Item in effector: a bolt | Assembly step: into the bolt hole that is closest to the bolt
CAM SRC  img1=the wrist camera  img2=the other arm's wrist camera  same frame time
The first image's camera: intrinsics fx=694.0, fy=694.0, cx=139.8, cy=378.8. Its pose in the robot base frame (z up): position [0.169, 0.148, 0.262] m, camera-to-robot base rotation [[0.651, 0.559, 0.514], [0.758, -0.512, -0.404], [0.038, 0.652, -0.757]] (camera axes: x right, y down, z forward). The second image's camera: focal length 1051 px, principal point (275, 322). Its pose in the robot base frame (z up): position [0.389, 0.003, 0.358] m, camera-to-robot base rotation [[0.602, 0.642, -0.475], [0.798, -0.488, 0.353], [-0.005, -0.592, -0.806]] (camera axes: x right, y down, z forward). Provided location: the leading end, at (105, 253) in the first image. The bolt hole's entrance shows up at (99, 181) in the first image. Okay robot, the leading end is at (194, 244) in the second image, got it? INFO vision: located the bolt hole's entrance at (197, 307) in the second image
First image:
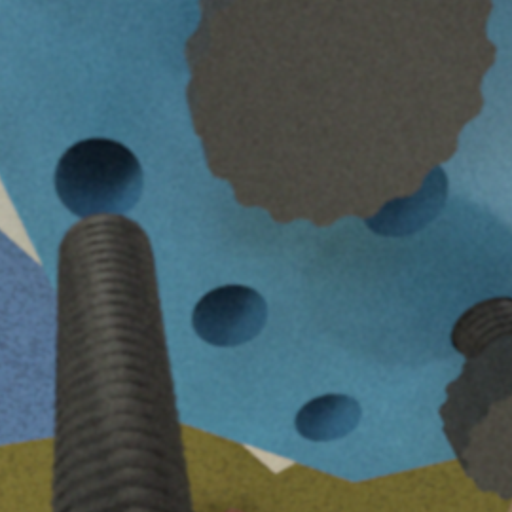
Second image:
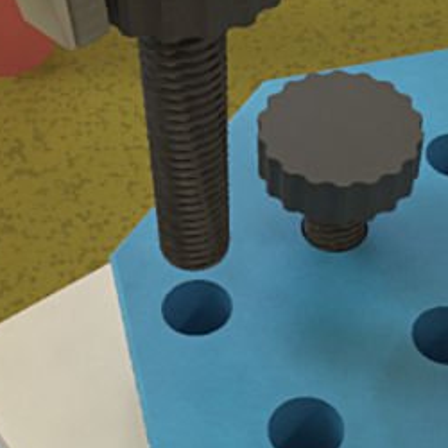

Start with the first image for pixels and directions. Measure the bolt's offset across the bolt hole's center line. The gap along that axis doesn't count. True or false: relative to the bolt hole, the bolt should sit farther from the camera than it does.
False
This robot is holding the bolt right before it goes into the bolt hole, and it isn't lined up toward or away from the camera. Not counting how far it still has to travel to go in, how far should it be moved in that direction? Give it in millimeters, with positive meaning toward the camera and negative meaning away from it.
+1 mm
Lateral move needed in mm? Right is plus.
-2 mm
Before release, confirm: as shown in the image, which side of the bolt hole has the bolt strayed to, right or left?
Right
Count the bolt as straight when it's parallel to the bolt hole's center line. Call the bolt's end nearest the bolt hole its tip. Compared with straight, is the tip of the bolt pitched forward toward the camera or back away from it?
The tip is pitched forward toward the camera.
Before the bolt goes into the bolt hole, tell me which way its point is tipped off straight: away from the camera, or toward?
Toward
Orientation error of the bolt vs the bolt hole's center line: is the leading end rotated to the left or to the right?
Left
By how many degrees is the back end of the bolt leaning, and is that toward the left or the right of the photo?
2°, toward the right.
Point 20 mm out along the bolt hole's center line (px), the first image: (98, 221)
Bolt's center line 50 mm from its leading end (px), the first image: (117, 431)
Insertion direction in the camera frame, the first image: [-0.04, -0.65, 0.76]
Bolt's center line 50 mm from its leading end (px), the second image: (186, 114)
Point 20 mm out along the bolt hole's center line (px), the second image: (192, 265)
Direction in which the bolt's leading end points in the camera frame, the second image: [-0.03, 0.56, 0.83]
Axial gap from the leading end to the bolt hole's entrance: 31 mm
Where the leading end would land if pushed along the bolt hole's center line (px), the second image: (201, 311)
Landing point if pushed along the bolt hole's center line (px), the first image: (105, 187)
